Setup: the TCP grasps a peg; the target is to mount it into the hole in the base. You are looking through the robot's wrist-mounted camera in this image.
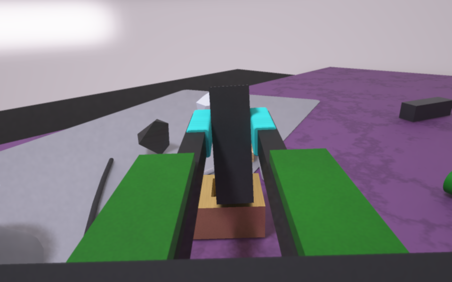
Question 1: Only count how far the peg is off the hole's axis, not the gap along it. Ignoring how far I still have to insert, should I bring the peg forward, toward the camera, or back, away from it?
I should bring it back.
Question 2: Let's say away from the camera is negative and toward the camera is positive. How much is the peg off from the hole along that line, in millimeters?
+19.2 mm
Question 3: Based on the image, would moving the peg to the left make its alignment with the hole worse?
No
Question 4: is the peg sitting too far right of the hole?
yes
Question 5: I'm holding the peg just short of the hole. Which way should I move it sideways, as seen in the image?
Left.
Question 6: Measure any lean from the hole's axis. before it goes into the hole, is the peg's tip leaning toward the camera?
yes
